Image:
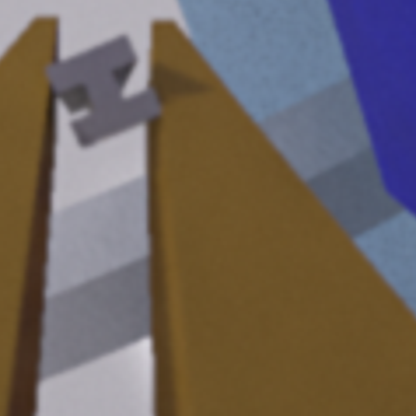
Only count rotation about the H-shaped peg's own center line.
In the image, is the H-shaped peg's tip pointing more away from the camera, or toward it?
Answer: Away
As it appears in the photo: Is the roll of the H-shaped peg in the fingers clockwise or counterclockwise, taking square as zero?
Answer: Counterclockwise
